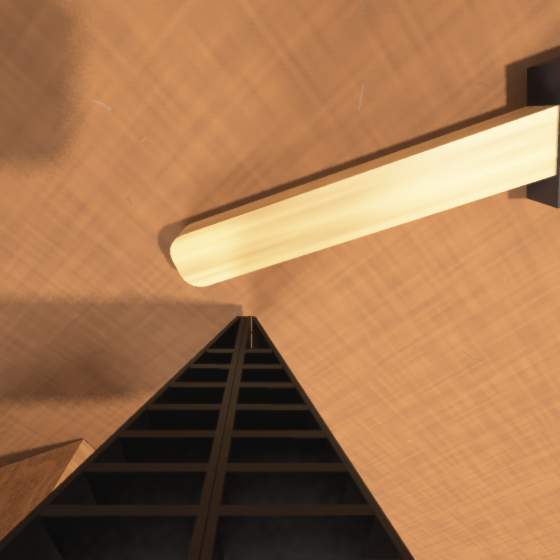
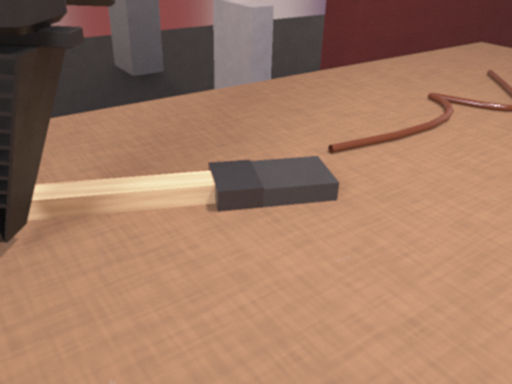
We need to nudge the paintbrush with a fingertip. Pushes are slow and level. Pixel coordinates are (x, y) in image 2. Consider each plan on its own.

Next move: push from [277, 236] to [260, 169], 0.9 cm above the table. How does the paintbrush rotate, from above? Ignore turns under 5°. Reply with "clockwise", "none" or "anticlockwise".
anticlockwise

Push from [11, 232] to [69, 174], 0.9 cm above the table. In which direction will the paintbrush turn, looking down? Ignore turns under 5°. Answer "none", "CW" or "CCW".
CW

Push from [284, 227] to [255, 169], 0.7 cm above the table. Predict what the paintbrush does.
It slides, and turns counterclockwise by about 25° (seen from above).

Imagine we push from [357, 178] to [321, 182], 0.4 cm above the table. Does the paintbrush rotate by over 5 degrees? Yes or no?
No

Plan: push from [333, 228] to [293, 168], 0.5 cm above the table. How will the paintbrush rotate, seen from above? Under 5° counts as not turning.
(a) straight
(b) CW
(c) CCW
c

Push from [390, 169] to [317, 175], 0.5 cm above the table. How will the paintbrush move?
It slides along with almost no turn.

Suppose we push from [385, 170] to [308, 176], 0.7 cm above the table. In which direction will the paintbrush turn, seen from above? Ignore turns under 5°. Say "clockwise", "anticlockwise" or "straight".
straight

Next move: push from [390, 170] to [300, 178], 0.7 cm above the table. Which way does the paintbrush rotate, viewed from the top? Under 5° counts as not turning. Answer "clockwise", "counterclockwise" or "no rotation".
no rotation
